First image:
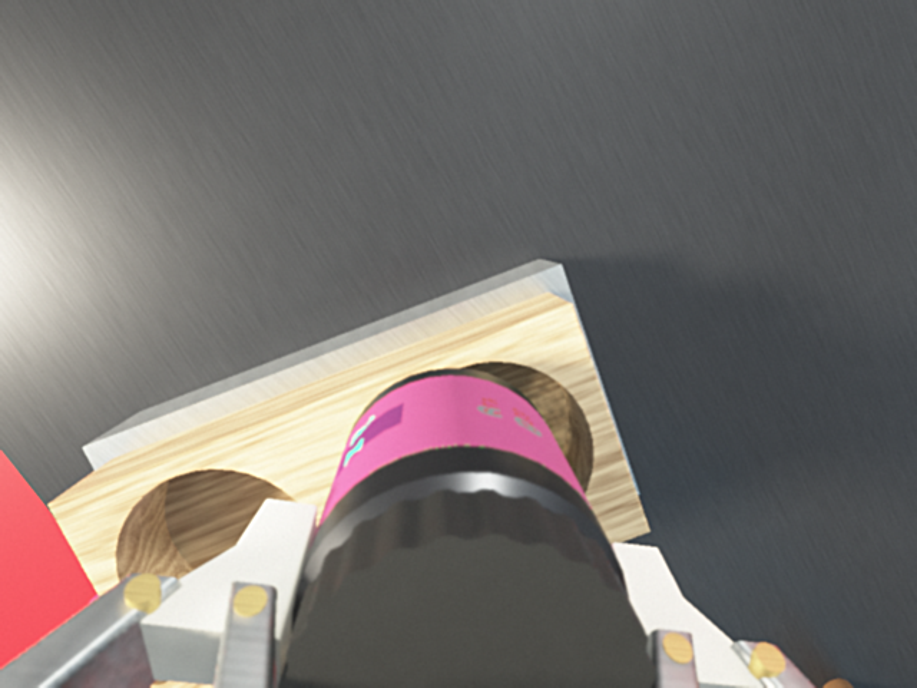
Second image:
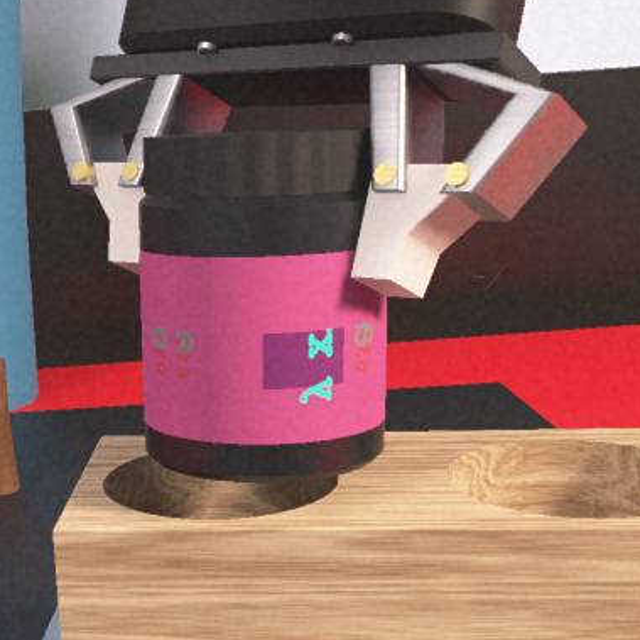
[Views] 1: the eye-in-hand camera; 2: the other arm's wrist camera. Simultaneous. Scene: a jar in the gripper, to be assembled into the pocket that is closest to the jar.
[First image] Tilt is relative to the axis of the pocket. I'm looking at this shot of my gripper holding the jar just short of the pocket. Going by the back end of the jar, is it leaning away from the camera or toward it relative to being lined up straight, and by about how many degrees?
Away from the camera, 3°
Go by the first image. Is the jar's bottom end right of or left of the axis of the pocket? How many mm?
11.9 mm left
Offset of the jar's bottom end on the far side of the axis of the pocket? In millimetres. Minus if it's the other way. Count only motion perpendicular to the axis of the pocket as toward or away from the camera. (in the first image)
-4.4
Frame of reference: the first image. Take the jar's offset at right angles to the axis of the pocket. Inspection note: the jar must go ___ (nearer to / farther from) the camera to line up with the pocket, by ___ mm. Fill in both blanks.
Farther from, 4.4 mm
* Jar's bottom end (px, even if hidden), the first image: (449, 466)
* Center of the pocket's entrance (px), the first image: (493, 460)
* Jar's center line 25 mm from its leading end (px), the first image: (454, 518)
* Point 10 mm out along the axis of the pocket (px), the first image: (498, 475)
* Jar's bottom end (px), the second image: (263, 453)
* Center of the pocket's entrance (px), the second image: (219, 478)
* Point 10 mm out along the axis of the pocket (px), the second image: (217, 438)
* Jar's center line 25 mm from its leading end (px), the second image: (262, 346)
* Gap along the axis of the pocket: 8.4 mm
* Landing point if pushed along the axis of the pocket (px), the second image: (264, 487)
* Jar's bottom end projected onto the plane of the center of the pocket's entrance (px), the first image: (448, 453)
